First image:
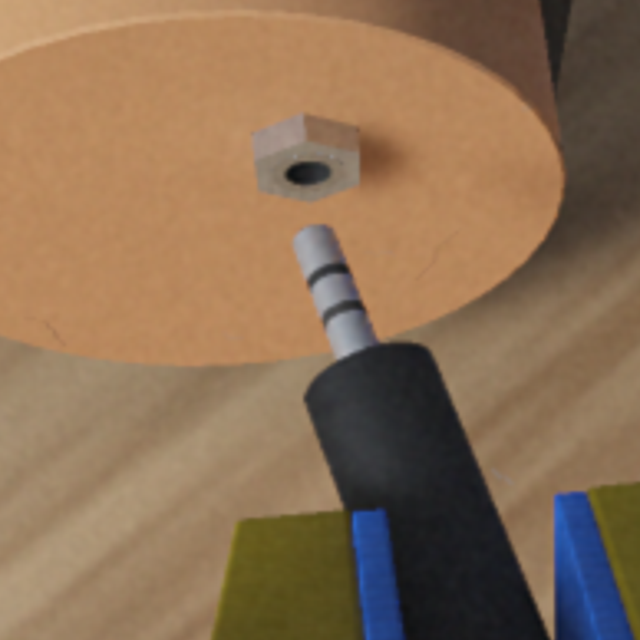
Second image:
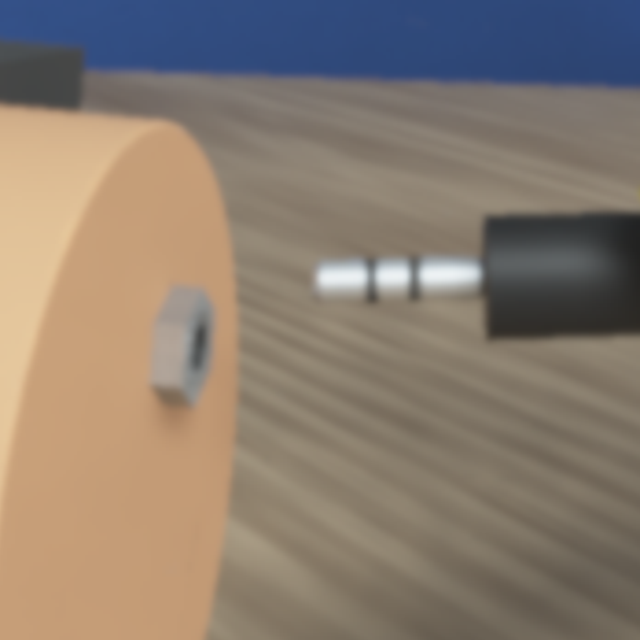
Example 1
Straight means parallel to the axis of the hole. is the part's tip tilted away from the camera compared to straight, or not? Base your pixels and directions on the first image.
yes
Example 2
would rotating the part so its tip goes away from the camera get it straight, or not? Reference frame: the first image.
no
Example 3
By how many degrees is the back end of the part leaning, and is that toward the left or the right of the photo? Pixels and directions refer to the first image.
14°, toward the right.
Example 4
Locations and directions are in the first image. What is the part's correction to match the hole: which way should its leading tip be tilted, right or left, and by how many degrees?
Right, 14 degrees
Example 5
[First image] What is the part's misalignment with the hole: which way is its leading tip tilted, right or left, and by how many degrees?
Left, 14 degrees
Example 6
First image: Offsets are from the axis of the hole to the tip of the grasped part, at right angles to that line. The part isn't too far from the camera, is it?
No, it isn't.
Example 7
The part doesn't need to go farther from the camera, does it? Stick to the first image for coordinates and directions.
Yes, it does.
